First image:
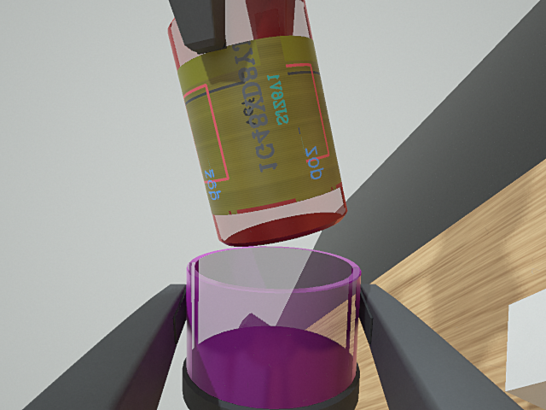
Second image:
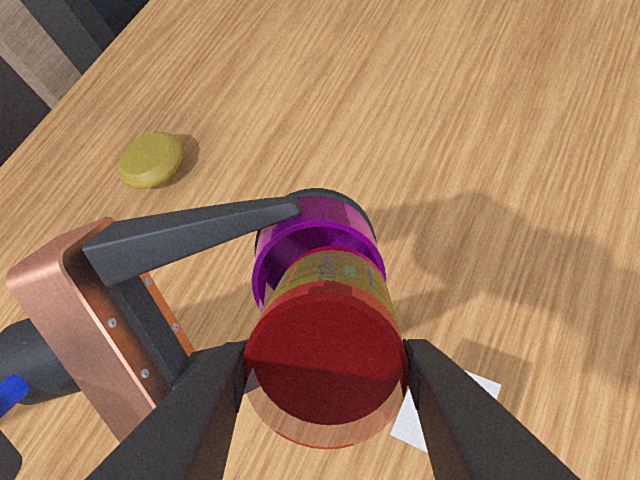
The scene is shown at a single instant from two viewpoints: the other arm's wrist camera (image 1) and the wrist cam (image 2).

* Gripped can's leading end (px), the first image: (283, 228)
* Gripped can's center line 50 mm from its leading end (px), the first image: (254, 99)
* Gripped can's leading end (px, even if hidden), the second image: (333, 299)
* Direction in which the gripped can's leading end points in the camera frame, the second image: [0.06, -0.17, 0.98]
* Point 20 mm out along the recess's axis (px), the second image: (321, 304)

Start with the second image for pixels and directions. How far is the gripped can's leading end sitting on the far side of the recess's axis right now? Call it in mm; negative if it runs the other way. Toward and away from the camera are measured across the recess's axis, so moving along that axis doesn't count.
1.9

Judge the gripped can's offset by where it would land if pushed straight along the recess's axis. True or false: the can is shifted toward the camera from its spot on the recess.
False
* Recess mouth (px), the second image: (319, 283)
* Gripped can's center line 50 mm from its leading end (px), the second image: (328, 338)

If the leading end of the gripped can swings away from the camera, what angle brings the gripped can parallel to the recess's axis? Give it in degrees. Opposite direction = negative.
-13

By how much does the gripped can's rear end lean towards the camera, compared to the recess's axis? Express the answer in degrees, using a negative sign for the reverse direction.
13
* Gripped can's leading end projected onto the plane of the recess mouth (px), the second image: (331, 285)
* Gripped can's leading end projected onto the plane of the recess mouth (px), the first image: (282, 261)
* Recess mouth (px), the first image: (273, 264)
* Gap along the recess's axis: 13.3 mm

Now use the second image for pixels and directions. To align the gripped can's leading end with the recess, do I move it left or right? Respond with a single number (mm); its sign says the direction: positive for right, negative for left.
-5.7

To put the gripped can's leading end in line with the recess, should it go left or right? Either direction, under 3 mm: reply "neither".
Left

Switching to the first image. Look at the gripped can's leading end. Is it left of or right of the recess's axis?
Right

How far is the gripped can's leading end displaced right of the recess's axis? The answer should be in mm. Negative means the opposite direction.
3.3
